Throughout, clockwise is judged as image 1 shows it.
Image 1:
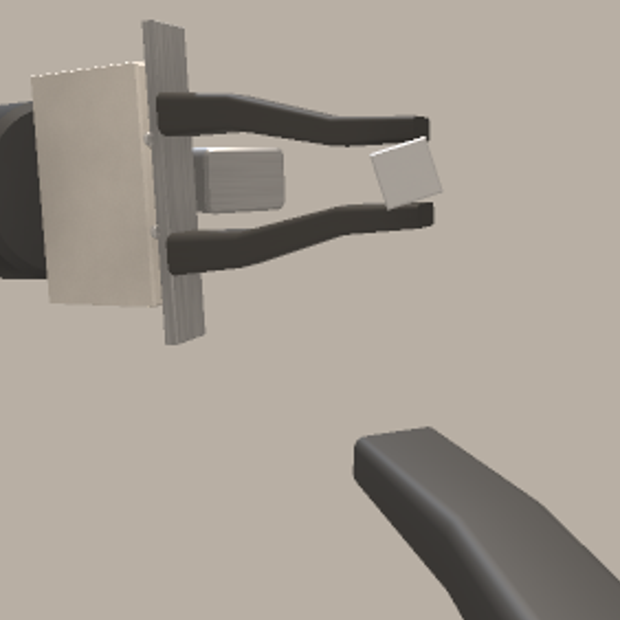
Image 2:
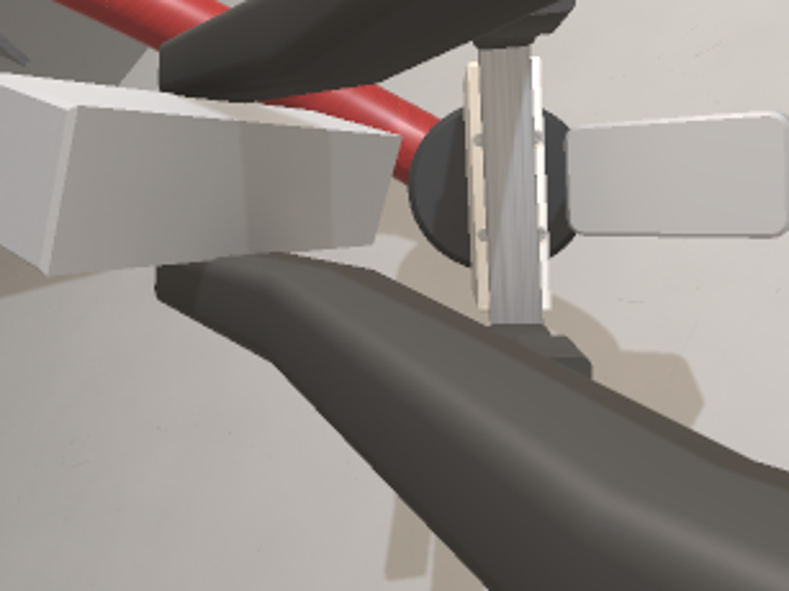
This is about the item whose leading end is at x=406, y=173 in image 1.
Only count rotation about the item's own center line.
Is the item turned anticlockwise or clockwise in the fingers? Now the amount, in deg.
15° anticlockwise

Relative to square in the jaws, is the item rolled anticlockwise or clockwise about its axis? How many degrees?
15° anticlockwise
